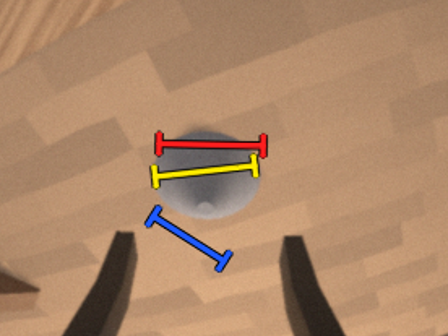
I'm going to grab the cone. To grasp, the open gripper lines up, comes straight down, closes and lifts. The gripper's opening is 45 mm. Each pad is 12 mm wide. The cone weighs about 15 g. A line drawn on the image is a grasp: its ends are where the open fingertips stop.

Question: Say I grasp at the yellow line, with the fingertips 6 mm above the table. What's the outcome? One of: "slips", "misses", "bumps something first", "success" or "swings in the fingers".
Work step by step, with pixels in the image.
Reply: Open fingertips: (155, 176) and (254, 165)
Way in: clear.
The fingers overlap it by 16 mm from their tips.
They meet a corner or a slope.
That's too steep for friction to hold.
Answer: slips
